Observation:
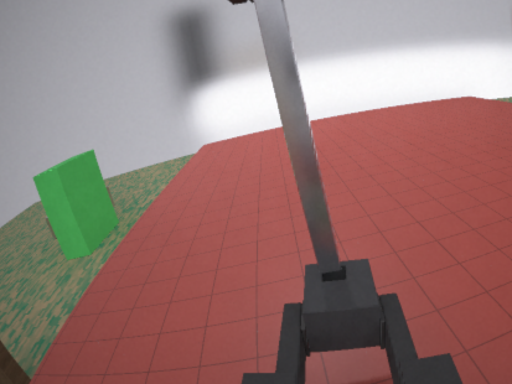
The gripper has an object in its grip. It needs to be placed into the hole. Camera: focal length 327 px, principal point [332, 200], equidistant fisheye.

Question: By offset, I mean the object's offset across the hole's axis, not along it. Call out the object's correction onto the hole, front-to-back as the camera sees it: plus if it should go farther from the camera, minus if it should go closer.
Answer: -3.6 mm
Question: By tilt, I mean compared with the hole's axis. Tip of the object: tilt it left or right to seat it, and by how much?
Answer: Left by 6°
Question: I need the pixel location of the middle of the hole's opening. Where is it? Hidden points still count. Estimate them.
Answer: [334, 273]
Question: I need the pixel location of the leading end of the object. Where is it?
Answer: [330, 265]
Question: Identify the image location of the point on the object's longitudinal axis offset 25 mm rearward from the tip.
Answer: [318, 218]
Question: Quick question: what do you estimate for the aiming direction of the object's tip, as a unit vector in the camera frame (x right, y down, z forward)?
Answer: [0.19, 0.89, 0.41]
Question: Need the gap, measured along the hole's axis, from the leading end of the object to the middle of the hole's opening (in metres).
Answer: 0.0020
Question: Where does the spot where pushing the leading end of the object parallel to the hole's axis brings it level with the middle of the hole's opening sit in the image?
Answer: [330, 269]
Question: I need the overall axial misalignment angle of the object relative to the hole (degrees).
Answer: 6
